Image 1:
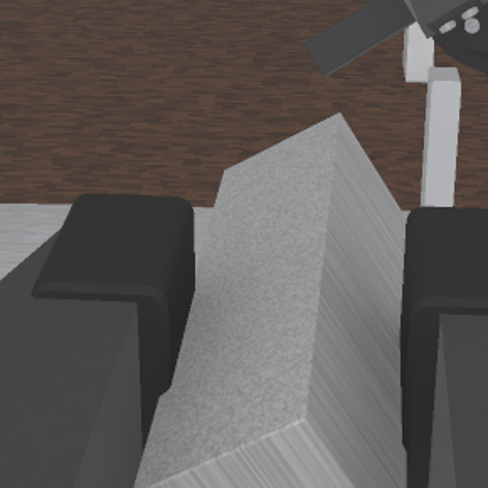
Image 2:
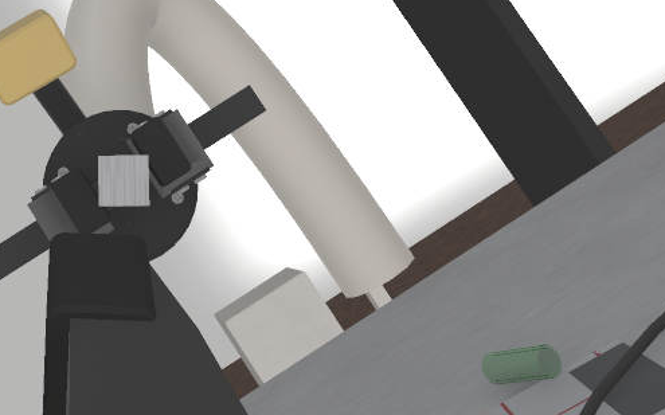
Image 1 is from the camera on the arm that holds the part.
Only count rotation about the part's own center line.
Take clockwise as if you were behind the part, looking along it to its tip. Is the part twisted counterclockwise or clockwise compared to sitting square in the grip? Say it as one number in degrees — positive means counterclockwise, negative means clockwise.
+32
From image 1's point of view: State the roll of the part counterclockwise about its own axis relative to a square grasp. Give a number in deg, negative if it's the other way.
+32
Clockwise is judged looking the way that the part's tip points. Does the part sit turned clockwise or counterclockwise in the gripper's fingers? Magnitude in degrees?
Counterclockwise, 32 deg
